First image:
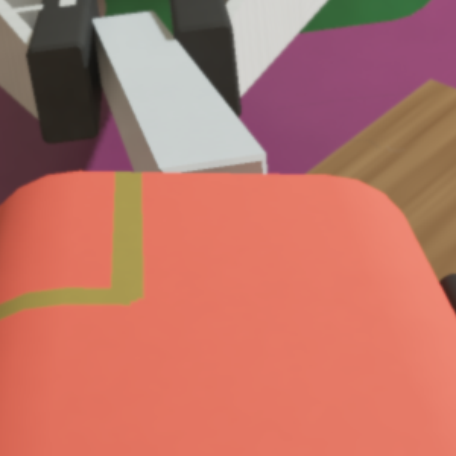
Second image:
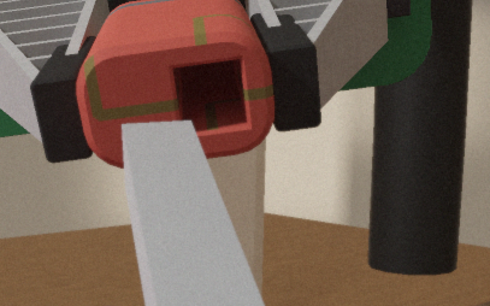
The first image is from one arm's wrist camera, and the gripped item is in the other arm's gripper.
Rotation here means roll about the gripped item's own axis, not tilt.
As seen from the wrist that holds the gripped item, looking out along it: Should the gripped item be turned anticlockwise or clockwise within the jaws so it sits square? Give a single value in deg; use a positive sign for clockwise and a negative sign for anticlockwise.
2

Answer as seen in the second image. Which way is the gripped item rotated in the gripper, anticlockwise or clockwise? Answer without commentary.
anticlockwise
